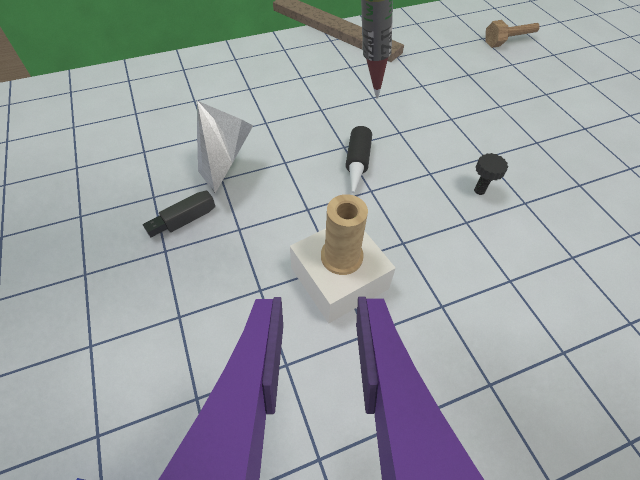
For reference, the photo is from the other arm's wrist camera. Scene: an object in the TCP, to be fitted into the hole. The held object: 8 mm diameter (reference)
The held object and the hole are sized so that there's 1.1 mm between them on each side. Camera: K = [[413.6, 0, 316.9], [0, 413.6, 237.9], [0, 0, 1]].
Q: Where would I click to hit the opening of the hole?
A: (347, 209)

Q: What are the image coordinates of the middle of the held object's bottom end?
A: (377, 97)

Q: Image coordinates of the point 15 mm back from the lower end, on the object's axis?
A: (377, 53)

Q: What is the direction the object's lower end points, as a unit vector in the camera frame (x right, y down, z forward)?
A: [0.12, 0.55, 0.83]

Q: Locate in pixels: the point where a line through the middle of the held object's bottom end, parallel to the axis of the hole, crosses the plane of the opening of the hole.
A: (355, 235)

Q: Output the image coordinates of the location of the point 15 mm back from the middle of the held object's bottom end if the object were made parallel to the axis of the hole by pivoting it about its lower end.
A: (384, 52)

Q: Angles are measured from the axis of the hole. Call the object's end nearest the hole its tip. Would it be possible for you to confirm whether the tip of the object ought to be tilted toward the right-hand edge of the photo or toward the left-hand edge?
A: It ought to be tilted toward the left-hand edge.

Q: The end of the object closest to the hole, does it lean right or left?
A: It leans right.

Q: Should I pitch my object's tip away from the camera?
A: No.

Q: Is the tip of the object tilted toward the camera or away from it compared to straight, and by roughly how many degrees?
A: Away from the camera, 3°

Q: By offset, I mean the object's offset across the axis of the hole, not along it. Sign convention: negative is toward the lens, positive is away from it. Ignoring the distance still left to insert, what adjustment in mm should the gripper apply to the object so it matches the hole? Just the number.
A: 14.3

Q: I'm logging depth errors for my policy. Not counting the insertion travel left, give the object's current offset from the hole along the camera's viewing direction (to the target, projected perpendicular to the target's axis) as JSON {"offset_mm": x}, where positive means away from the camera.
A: {"offset_mm": -14.3}
